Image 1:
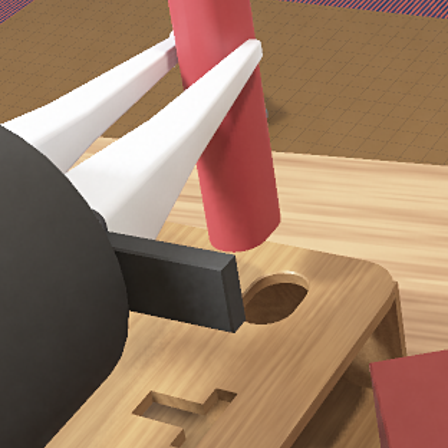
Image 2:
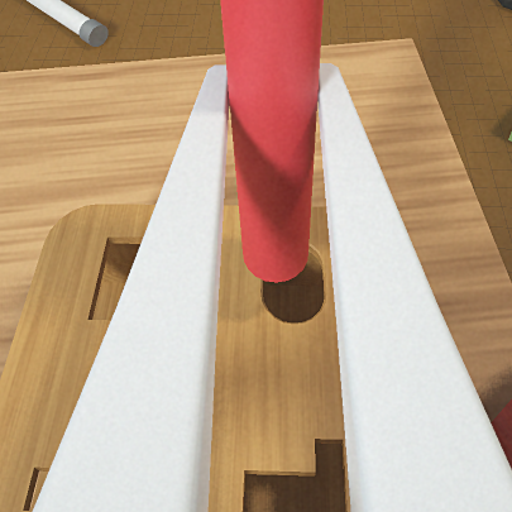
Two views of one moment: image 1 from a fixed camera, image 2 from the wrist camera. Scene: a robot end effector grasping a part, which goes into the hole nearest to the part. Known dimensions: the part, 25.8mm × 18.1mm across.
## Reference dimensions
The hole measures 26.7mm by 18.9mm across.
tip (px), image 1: (245, 228)
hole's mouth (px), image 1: (272, 296)
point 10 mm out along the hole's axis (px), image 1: (267, 270)
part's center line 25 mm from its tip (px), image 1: (234, 157)
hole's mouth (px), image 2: (293, 279)
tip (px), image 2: (275, 239)
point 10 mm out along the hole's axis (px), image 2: (293, 263)
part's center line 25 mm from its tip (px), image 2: (274, 185)
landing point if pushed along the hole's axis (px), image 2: (276, 279)
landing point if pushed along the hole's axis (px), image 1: (257, 294)

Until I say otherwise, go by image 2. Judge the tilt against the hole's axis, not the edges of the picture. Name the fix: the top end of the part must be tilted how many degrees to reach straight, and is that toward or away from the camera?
2 degrees toward the camera

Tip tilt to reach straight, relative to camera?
2° away from the camera.

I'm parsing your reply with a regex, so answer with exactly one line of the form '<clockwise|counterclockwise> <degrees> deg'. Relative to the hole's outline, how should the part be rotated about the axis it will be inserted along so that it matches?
clockwise 2 deg

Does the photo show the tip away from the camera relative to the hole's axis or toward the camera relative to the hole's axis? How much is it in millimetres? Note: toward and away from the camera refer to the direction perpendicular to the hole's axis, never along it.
0.2 mm toward

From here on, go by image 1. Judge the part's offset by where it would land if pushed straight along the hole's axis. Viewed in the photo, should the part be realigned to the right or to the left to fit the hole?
Right

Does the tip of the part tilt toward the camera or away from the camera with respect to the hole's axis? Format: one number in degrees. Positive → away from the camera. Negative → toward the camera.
-1

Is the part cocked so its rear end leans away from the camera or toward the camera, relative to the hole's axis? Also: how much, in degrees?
1° away
